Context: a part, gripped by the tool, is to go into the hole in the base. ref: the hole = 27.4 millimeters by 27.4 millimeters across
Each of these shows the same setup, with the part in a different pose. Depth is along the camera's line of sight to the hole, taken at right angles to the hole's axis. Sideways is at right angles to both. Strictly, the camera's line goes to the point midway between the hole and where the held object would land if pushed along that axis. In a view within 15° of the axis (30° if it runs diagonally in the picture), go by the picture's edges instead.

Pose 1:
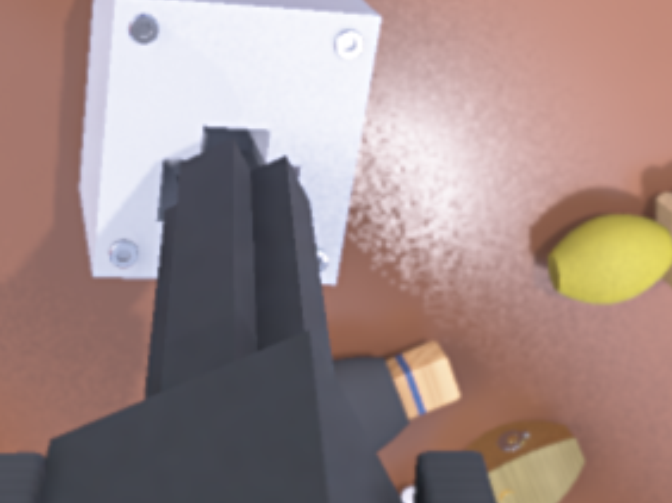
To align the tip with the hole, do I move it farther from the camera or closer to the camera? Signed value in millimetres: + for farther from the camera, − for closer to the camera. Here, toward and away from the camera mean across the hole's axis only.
5.4
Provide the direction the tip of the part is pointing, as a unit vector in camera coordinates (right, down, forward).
[0.00, -0.46, 0.89]

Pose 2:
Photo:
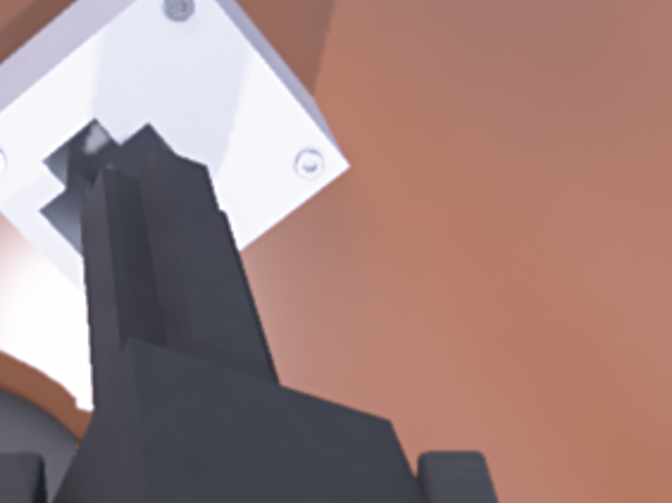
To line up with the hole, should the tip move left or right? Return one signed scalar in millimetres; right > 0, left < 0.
-6.8
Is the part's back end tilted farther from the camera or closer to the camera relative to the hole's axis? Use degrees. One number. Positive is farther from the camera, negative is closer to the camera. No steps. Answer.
3
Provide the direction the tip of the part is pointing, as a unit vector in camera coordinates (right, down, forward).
[-0.13, -0.45, 0.89]

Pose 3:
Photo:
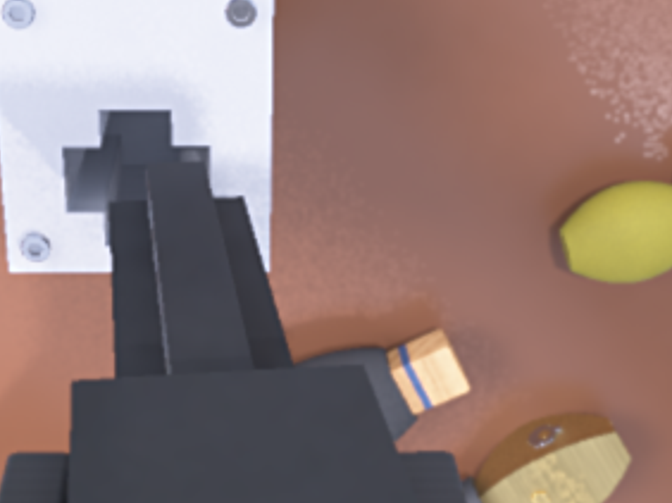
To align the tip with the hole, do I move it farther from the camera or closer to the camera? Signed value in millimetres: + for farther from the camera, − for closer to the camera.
-4.3
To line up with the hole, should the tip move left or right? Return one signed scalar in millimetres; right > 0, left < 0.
-8.3
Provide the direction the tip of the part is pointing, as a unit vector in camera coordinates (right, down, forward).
[-0.10, -0.42, 0.90]

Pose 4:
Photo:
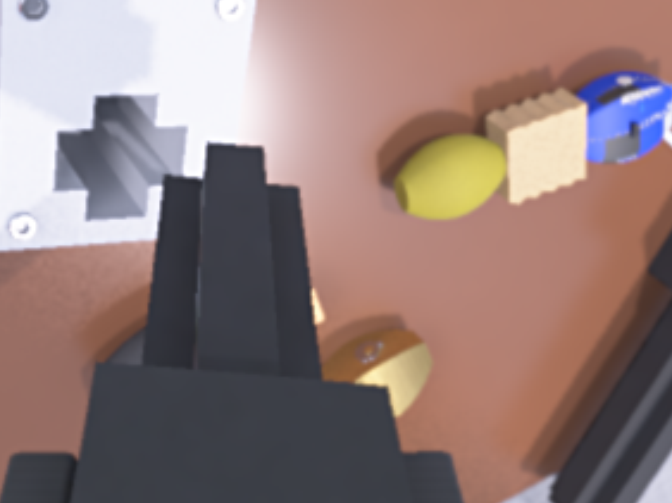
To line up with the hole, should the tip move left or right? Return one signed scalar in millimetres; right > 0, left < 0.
-10.4
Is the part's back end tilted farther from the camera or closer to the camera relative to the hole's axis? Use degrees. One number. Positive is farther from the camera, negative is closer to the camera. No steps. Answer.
-15
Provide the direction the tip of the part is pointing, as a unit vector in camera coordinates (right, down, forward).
[0.00, -0.46, 0.89]
